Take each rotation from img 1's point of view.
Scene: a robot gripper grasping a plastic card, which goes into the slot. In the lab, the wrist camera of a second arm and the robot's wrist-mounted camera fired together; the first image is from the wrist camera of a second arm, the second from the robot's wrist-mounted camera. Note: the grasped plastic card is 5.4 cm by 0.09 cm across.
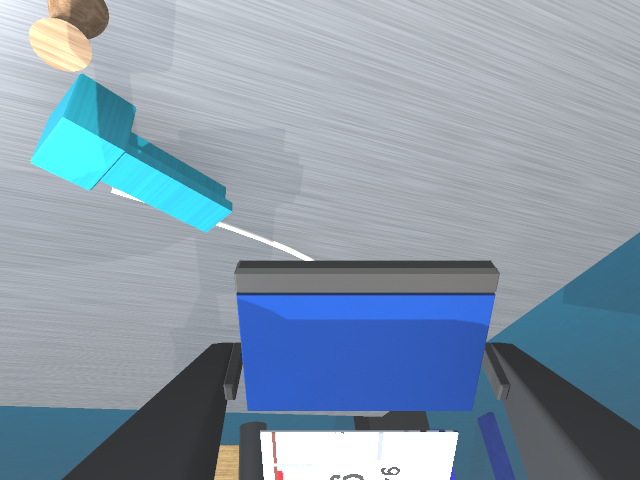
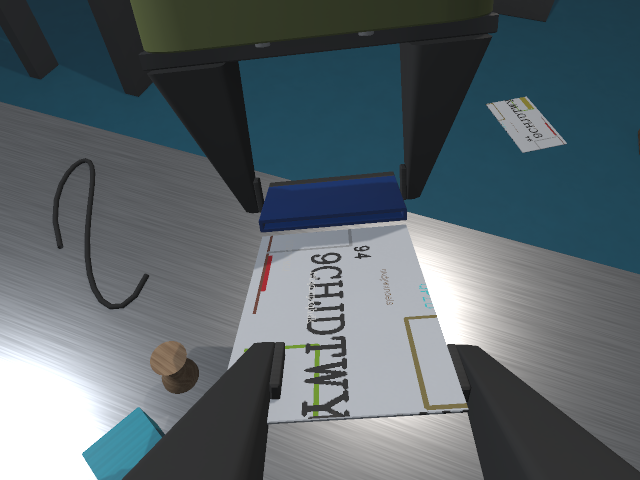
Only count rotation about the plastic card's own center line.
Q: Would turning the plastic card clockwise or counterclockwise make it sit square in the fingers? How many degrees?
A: 6.2 degrees counterclockwise
